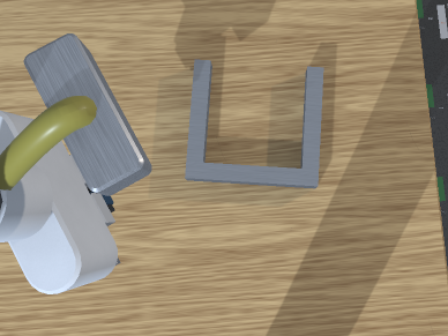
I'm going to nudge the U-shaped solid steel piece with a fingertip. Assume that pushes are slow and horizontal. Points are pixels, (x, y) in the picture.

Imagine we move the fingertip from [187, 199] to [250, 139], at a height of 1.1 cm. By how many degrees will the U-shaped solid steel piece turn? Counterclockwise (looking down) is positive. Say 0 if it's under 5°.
-24
